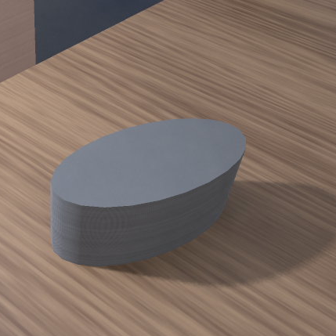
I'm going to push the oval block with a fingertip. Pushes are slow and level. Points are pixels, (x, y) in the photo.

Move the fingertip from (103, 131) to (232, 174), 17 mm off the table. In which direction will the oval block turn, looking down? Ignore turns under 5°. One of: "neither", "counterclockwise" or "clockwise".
clockwise
